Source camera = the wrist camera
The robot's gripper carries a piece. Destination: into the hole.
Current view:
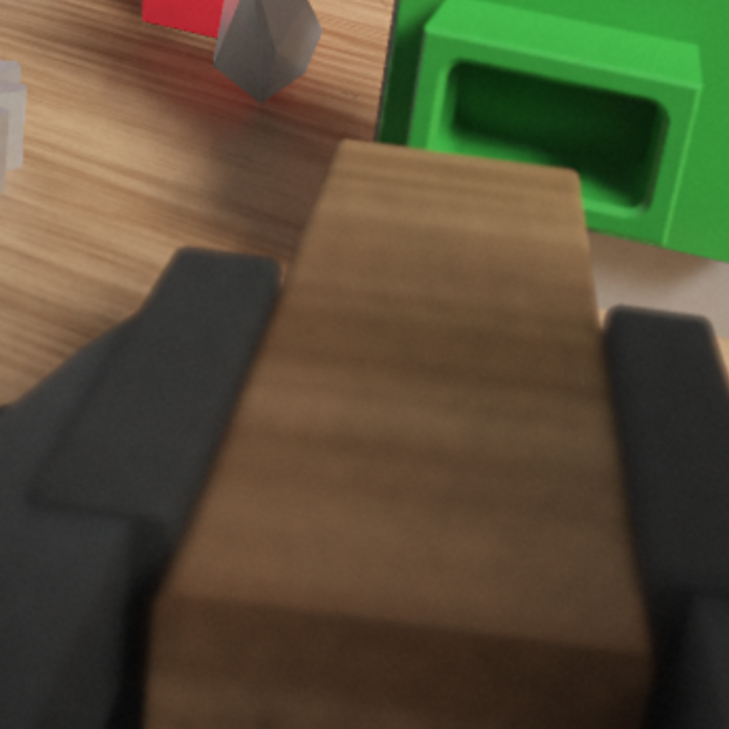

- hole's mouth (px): (545, 138)
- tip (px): (451, 208)
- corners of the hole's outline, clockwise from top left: (447, 61), (666, 107), (642, 215), (430, 167)
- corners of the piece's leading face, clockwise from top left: (337, 138), (580, 171), (561, 277), (325, 245)
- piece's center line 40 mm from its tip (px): (410, 564)
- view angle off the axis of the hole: 23 degrees
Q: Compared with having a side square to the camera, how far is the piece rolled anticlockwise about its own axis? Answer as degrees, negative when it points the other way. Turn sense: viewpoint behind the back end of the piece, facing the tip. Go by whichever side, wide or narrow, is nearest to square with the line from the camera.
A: -1
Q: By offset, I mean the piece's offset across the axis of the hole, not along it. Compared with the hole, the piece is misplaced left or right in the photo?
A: Left
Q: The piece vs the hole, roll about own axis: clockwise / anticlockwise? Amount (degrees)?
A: anticlockwise, 2 degrees
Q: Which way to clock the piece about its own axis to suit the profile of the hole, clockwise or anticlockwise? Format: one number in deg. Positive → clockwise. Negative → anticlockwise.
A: +2
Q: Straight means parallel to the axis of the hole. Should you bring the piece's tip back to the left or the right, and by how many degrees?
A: The right, 8°
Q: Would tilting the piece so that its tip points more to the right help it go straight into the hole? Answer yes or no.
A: yes
